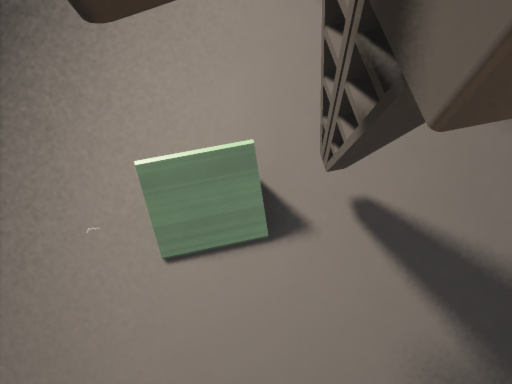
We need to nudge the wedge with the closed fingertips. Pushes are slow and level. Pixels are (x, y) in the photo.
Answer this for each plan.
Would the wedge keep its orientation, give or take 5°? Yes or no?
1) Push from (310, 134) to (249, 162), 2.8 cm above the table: Yes
